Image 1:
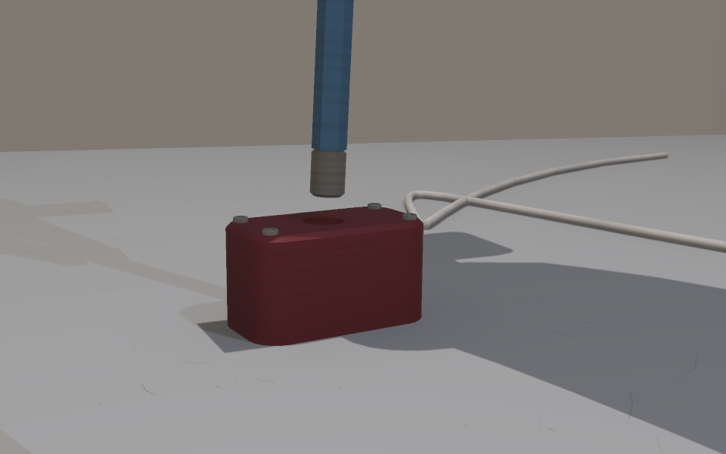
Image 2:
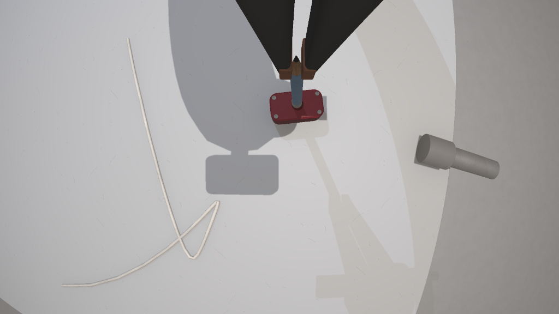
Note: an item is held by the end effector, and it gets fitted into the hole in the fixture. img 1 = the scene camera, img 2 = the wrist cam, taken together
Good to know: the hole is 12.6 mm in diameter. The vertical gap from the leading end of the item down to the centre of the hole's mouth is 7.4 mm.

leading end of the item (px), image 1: (327, 195)
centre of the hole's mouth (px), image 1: (323, 220)
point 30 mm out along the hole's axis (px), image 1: (323, 119)
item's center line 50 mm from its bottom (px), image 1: (334, 24)
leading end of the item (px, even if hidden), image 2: (296, 103)
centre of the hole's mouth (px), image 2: (297, 104)
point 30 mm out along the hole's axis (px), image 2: (299, 98)
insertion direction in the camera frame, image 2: [0.00, 0.01, 1.00]
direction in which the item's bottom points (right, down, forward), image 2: [0.04, 0.01, 1.00]
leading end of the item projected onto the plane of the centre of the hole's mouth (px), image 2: (296, 104)
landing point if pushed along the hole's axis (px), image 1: (327, 220)

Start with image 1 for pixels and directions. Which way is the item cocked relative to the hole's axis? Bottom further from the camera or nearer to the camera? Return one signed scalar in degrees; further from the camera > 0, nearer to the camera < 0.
-1

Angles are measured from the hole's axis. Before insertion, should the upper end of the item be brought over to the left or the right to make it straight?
left

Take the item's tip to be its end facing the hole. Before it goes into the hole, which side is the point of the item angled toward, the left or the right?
It's angled toward the left.

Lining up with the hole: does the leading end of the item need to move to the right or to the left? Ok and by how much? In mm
left, 1.0 mm

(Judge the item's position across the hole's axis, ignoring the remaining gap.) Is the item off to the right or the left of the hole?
It's off to the right.
